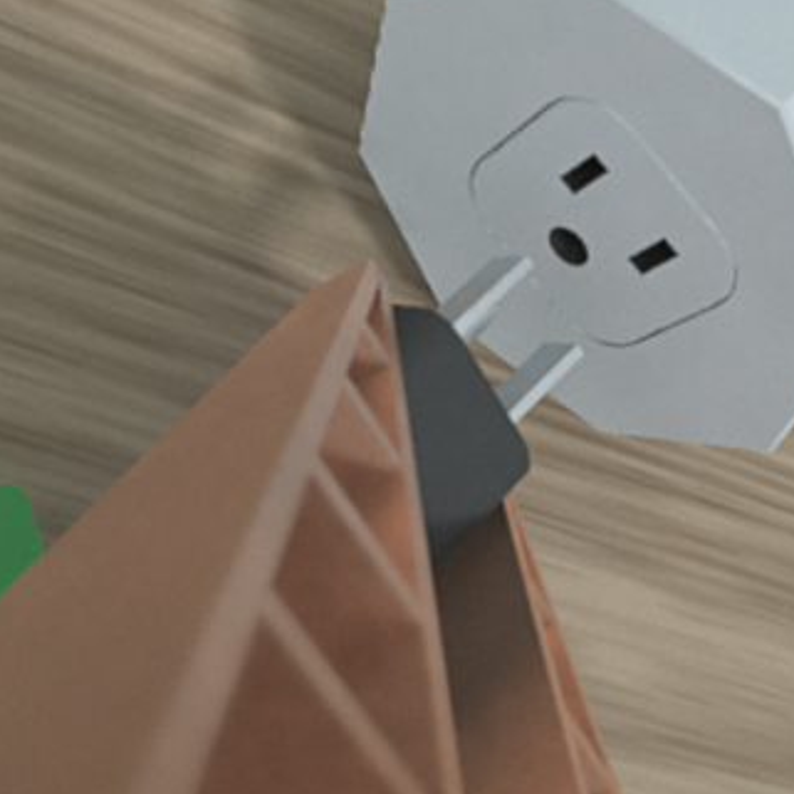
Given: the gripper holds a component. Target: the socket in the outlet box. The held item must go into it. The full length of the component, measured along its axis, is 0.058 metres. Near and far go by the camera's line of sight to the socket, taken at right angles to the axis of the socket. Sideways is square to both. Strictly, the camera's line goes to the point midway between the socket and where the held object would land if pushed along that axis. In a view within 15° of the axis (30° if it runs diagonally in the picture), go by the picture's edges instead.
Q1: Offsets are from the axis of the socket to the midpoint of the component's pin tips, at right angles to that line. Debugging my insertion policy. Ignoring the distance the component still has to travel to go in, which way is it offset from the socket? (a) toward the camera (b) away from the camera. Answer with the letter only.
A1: b
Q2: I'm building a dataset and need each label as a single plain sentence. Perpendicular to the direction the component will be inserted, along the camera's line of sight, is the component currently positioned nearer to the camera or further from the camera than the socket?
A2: It is positioned further from the camera.
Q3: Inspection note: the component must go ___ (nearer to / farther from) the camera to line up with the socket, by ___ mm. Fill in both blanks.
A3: Nearer to, 6.8 mm
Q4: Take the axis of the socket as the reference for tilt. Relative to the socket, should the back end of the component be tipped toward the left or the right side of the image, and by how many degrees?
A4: Toward the right side, 2 degrees
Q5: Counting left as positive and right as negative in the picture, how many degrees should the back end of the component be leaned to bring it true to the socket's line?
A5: -2°
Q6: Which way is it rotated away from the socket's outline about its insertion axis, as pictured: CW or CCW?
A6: CW
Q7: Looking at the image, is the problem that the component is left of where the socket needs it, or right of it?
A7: It's left of it.
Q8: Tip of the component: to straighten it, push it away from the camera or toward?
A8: Away
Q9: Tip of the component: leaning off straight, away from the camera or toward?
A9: Toward
